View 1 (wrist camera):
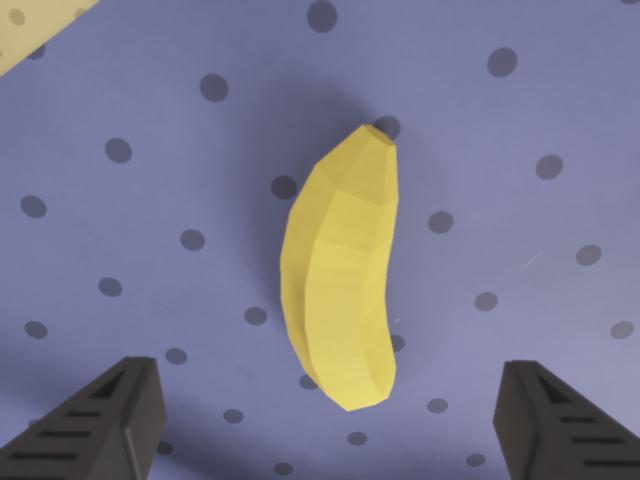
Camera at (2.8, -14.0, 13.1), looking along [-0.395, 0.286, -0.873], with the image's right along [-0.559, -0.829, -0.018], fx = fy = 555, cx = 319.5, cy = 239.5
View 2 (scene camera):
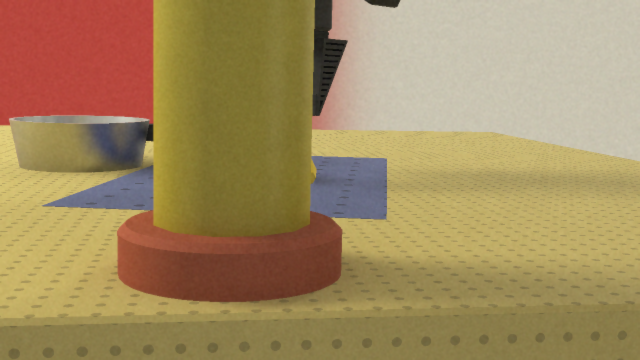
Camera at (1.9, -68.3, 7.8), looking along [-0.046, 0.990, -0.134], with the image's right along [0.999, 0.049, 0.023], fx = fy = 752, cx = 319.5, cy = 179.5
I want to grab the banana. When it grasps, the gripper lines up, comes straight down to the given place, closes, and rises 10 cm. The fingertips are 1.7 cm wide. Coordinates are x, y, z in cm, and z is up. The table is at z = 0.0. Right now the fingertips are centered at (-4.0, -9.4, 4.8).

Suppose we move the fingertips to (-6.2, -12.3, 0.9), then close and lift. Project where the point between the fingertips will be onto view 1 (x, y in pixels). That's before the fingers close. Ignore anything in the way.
(466, 293)

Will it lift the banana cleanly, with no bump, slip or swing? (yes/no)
no
